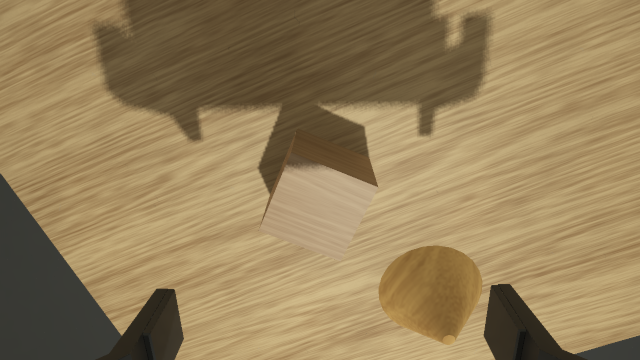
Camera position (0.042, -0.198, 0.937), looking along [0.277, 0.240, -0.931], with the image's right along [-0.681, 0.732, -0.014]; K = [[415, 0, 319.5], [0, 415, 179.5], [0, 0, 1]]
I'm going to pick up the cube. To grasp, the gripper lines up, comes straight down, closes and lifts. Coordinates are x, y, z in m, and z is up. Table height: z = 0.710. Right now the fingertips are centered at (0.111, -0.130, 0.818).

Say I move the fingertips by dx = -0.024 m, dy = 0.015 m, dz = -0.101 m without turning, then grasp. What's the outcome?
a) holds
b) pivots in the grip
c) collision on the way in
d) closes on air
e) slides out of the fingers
c

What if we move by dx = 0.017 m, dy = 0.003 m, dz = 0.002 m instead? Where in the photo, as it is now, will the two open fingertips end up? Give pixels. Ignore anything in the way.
(157, 349) and (456, 346)

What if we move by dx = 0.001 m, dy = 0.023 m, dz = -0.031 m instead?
(243, 298) and (492, 294)

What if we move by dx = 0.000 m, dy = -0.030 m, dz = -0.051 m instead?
(163, 202) and (402, 197)

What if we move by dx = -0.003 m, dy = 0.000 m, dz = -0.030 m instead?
(207, 263) and (466, 259)
